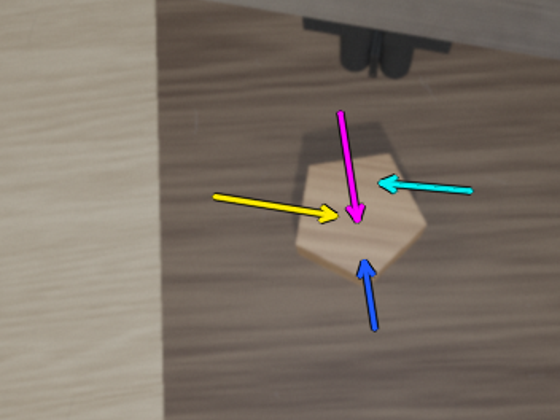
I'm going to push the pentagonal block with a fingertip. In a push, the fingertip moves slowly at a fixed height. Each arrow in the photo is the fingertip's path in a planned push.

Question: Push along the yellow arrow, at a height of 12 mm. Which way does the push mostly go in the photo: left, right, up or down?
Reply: right

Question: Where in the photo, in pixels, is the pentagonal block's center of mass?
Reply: (357, 219)

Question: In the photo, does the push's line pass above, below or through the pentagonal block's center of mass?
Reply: Through it

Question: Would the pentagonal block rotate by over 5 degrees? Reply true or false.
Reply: false
